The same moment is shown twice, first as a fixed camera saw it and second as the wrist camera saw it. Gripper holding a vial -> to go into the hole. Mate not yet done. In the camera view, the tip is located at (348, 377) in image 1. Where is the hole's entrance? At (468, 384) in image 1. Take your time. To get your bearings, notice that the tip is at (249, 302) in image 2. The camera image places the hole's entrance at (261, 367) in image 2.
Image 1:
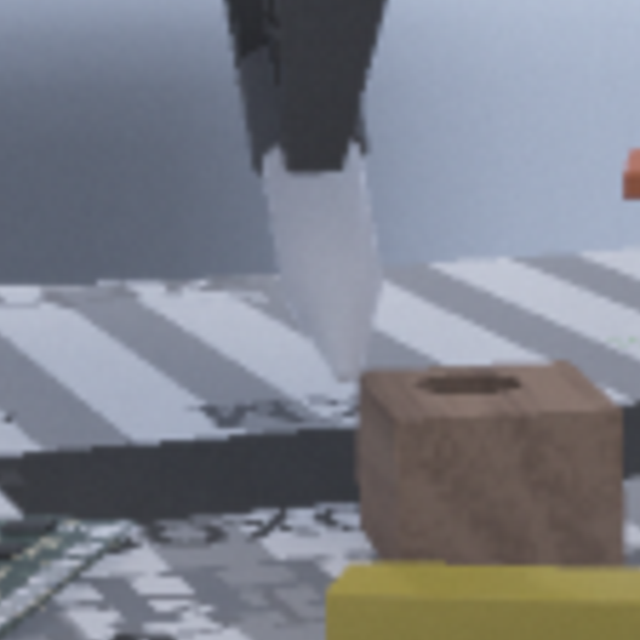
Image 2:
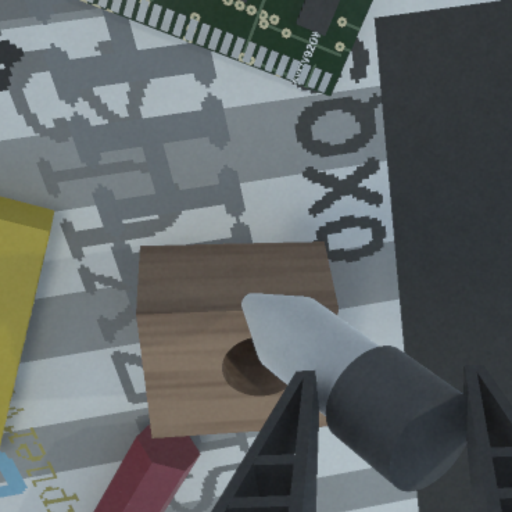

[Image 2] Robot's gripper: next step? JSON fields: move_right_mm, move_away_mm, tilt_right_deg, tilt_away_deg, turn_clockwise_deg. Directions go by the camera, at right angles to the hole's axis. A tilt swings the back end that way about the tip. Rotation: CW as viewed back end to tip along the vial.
{"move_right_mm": 1.0, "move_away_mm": 17.2, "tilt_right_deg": -30, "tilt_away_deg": 3, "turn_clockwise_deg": 0}

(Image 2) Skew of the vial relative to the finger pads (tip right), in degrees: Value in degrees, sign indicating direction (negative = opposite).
-39.3

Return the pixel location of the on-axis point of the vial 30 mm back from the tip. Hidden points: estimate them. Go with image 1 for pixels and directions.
(314, 177)

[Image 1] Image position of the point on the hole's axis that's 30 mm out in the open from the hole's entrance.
(464, 169)

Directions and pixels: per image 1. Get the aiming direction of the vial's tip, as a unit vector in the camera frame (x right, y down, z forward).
[0.17, 0.86, -0.47]

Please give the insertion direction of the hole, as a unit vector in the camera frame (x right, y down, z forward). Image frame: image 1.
[0.02, 1.00, 0.01]

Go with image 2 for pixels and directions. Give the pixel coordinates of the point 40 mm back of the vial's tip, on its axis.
(397, 415)

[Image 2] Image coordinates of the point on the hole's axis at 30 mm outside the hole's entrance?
(274, 482)

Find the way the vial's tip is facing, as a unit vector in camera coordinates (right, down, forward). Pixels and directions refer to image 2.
[-0.66, -0.48, 0.58]

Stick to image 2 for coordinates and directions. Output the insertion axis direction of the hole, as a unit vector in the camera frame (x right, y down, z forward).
[-0.19, -0.65, 0.73]

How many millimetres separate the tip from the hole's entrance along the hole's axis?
2 mm

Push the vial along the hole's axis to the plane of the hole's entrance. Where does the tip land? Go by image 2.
(249, 295)

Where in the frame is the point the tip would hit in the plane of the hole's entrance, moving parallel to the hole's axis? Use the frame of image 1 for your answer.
(348, 393)
